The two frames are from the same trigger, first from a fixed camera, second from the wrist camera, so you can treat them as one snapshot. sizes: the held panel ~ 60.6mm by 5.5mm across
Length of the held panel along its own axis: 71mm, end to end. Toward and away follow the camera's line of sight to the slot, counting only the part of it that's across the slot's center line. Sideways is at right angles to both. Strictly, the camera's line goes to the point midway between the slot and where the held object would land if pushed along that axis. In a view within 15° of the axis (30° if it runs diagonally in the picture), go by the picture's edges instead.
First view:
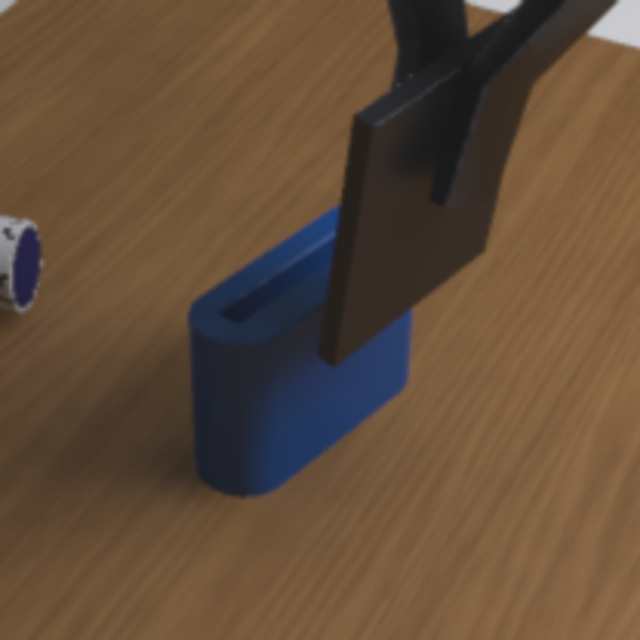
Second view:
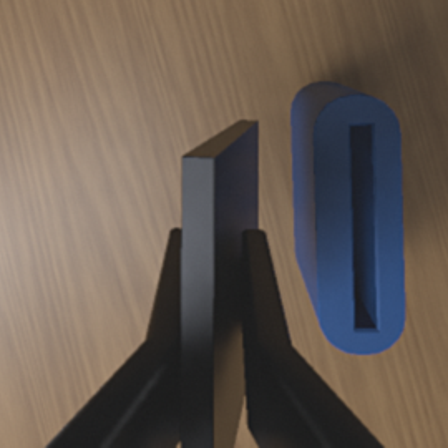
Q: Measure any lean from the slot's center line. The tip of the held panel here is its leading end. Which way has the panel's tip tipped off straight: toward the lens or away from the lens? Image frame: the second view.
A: Away from the lens, by 8°.
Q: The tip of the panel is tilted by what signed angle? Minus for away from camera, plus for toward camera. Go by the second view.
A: -8°
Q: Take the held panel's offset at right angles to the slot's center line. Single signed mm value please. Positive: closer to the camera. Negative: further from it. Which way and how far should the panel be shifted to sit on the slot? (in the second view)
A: -17.0
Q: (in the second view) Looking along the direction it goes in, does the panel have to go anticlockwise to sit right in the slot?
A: Yes
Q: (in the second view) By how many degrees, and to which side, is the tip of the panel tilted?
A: 8° to the right
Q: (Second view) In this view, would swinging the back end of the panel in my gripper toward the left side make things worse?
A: Yes
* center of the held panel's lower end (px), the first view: (403, 302)
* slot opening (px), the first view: (304, 265)
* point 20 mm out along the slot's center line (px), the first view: (305, 196)
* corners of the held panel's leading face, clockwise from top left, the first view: (316, 356), (468, 240), (484, 252), (334, 369)
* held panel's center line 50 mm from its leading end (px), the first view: (435, 140)
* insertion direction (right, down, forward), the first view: [-0.07, 0.67, 0.74]
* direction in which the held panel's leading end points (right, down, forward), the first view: [-0.17, 0.53, 0.83]
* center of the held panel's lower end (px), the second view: (249, 224)
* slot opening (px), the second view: (364, 228)
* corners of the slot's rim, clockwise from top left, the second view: (350, 125), (372, 125), (378, 330), (356, 330)
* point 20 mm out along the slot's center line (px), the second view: (385, 255)
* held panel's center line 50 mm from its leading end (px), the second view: (219, 293)
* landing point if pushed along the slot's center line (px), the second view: (248, 217)
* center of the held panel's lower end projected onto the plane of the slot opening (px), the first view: (402, 322)
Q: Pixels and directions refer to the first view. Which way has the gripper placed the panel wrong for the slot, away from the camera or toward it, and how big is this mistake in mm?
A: Toward the camera, 23.2 mm.
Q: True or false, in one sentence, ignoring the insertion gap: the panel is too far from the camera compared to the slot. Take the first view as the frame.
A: False, it is not too far from the camera.
